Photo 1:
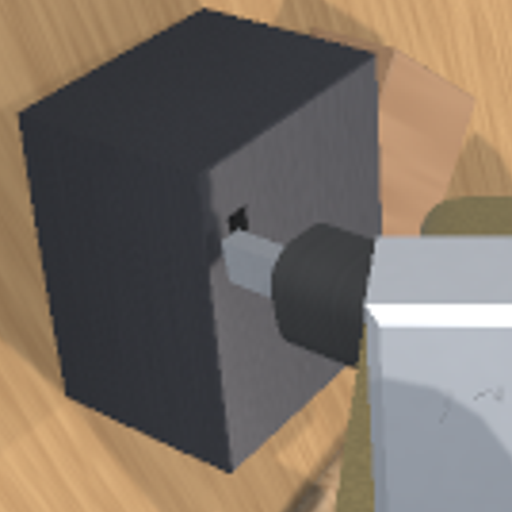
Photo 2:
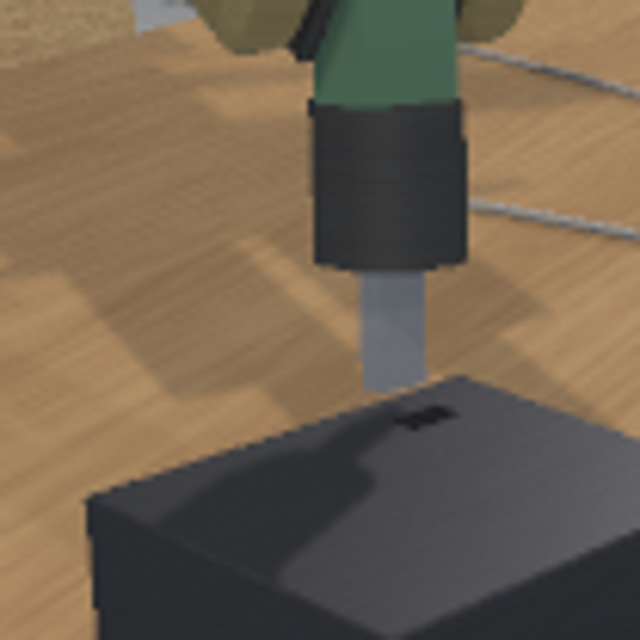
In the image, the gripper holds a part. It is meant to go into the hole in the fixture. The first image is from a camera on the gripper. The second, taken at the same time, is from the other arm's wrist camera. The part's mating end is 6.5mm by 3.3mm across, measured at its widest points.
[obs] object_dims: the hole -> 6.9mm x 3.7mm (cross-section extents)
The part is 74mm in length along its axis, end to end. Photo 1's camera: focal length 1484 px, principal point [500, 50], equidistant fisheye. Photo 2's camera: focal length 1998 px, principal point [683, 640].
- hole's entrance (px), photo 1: [239, 233]
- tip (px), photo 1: [233, 255]
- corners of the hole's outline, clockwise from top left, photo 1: [228, 217], [245, 205], [249, 248], [232, 260]
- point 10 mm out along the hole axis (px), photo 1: [298, 254]
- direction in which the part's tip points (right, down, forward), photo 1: [-0.82, -0.19, 0.54]
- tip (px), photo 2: [394, 386]
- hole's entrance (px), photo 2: [425, 417]
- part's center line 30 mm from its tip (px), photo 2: [387, 100]
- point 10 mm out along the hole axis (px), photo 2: [424, 327]
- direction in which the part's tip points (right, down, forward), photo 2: [-0.03, 0.93, 0.36]
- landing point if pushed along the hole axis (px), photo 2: [394, 406]
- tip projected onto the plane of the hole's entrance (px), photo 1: [219, 250]
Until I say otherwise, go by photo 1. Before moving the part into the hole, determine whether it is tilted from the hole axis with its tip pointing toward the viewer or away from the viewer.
away
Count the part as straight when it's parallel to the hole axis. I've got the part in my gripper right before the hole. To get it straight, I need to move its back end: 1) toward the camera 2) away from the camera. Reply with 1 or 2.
2
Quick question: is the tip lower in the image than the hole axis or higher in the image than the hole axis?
lower
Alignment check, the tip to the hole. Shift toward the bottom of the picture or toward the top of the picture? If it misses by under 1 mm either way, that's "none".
up
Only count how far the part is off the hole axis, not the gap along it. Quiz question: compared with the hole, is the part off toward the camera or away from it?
Toward it
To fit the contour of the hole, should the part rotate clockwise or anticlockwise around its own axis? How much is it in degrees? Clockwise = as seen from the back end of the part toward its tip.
Can't tell exactly from this view: somewhere between 31.0° clockwise and 4.0° anticlockwise. A closer look or another angle would help.
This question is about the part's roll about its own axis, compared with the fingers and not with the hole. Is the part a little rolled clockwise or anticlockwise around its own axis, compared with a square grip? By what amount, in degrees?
Unclear from this view: probably between 19.0° clockwise and 15.0° anticlockwise. I'd look again from closer, or from another side.
